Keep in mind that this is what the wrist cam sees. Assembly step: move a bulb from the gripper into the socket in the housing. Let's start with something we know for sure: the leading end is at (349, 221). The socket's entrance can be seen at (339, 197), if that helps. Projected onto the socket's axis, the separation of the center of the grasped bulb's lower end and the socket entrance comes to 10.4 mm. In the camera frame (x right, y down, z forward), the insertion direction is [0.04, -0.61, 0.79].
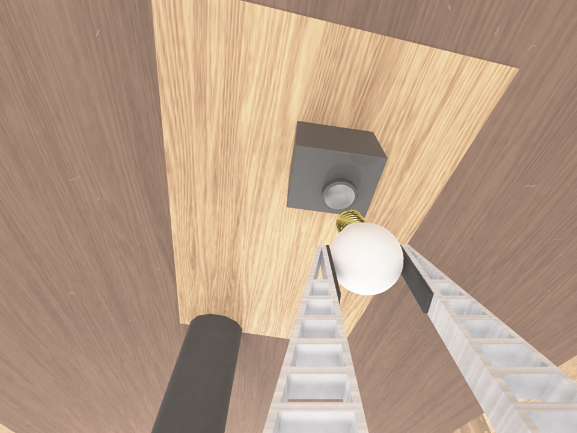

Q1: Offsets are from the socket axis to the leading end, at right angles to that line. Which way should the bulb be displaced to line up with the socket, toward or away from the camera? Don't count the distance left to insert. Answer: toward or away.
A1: toward
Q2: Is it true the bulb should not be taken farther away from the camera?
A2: Yes
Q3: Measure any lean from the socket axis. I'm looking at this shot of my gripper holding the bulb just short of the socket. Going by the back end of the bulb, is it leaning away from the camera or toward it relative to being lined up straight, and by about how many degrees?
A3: Toward the camera, 10°
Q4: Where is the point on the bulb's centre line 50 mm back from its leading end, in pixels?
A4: (372, 275)
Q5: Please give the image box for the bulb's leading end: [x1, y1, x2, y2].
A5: [336, 209, 362, 232]
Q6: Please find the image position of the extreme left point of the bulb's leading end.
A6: (336, 224)
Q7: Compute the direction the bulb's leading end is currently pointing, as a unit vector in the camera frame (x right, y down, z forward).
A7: [0.00, -0.45, 0.89]
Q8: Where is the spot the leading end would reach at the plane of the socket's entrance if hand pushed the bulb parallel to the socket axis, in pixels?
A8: (347, 211)
